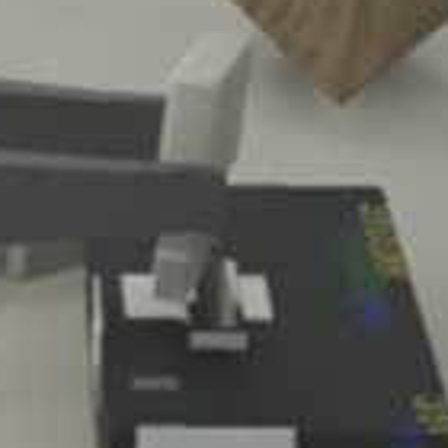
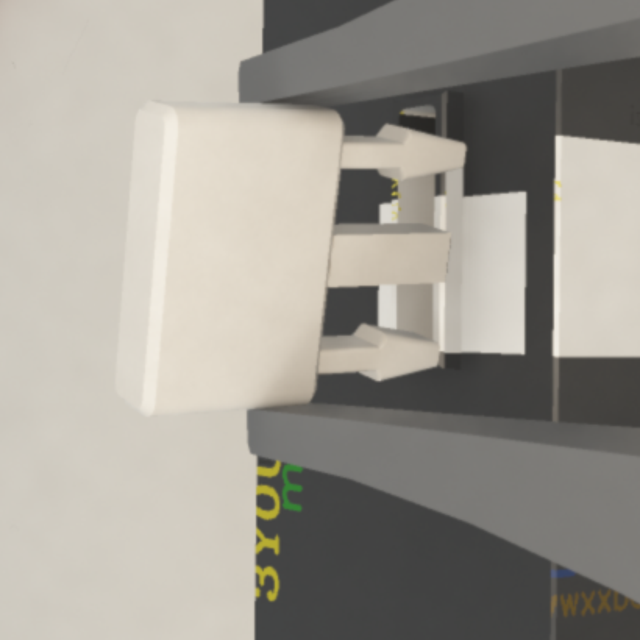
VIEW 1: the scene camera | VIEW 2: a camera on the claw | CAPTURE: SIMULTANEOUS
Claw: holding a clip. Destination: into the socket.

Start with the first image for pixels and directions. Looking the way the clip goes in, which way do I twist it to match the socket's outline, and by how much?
Counterclockwise, 14°
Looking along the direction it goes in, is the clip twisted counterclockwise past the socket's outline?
No.
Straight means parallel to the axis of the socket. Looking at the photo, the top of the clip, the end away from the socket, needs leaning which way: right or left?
left
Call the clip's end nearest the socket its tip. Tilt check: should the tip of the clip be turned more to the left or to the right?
right
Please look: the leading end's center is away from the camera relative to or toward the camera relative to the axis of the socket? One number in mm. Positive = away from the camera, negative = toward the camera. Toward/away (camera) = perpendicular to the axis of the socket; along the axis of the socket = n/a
+2
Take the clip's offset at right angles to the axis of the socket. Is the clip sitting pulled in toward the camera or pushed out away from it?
Pushed out away from the camera, 2 mm.
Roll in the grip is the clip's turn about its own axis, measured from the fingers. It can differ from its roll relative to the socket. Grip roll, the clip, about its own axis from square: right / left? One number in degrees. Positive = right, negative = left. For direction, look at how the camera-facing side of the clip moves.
-14
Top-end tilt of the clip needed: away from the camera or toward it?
The top end needs tilting 4° toward the camera.
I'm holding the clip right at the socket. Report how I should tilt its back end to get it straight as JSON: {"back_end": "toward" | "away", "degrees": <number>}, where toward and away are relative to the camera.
{"back_end": "toward", "degrees": 4}
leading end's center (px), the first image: [182, 277]
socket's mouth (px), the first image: [212, 292]
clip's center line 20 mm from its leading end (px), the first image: [198, 163]
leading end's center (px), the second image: [436, 252]
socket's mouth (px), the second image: [415, 230]
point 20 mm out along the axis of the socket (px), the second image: [282, 223]
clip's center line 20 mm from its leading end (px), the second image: [290, 256]
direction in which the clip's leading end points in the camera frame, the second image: [0.91, -0.03, 0.41]
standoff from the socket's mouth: 1 mm
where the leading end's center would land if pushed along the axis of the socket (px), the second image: [444, 252]
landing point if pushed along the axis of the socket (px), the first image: [181, 285]
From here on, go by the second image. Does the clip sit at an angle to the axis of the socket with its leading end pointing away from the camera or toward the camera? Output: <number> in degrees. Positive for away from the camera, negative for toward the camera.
-6
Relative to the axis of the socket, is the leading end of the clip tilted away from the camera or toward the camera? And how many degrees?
toward, 6 degrees
